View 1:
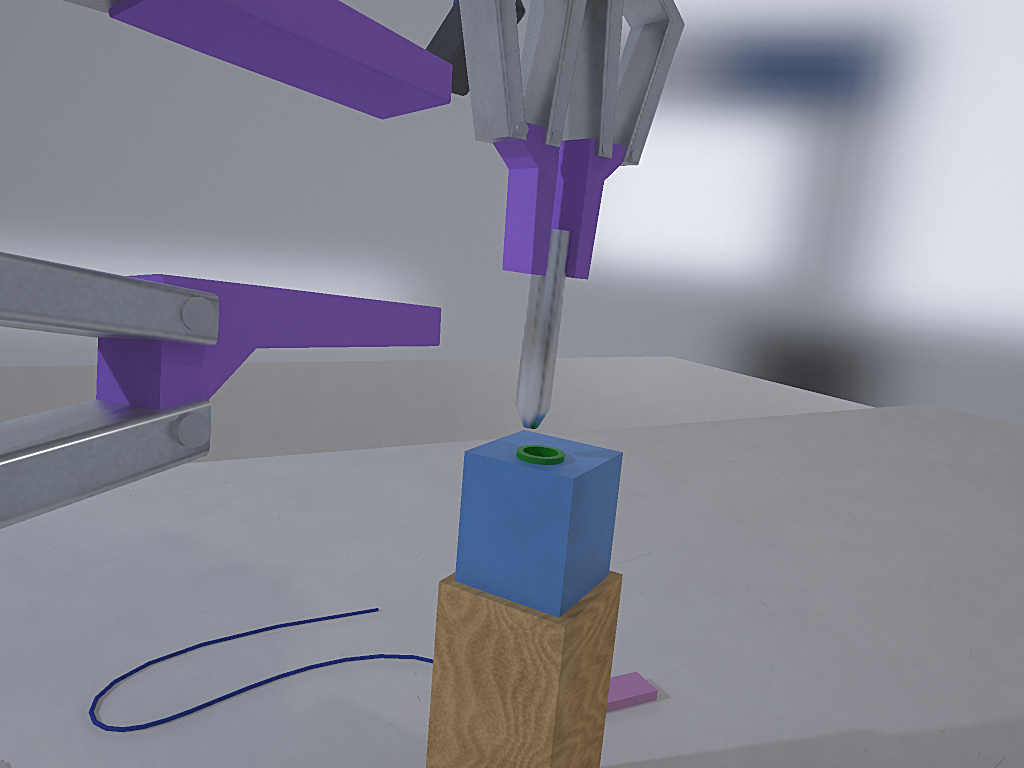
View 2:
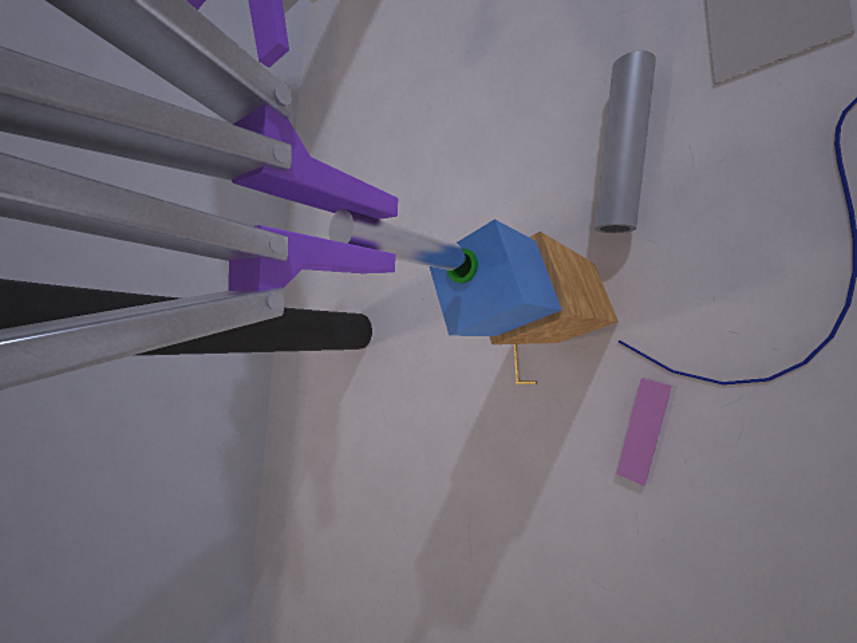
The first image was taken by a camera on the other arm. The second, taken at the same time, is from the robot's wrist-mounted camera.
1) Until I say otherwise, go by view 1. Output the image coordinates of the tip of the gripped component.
(530, 426)
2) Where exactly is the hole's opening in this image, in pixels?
(540, 451)
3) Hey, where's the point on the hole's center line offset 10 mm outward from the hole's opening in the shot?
(543, 426)
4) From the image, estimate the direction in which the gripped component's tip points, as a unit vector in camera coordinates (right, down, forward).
[-0.11, 0.98, 0.17]
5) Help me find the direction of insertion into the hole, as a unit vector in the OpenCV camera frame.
[-0.08, 0.98, 0.19]
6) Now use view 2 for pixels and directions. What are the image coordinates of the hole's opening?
(460, 265)
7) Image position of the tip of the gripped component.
(460, 258)
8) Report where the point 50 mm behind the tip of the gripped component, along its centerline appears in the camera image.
(393, 241)
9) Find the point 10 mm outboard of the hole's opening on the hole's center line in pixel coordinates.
(449, 262)
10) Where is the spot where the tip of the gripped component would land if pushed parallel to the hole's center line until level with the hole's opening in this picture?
(469, 261)
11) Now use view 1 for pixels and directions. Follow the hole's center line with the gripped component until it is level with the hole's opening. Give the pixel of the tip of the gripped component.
(528, 448)
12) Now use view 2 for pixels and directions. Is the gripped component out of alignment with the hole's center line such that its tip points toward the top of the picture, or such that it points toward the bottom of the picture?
up
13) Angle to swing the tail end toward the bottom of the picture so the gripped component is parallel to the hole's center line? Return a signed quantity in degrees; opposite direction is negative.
-2
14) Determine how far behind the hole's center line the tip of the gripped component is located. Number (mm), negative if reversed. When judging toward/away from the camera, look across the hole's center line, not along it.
-5.0
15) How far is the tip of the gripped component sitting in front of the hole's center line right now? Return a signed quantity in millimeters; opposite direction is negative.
5.0
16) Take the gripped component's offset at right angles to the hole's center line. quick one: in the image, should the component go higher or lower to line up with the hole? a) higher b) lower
b
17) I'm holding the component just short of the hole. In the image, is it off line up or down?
up
